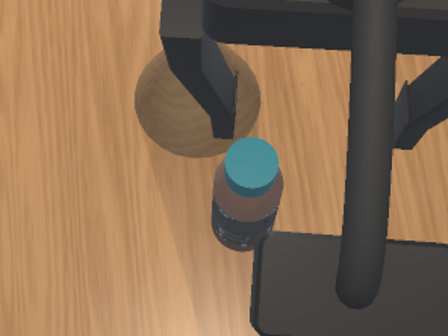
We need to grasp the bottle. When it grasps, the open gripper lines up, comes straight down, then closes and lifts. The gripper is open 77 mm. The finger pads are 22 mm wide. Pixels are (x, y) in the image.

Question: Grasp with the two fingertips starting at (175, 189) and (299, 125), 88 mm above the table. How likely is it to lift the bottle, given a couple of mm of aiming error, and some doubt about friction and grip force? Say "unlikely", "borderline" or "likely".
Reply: borderline
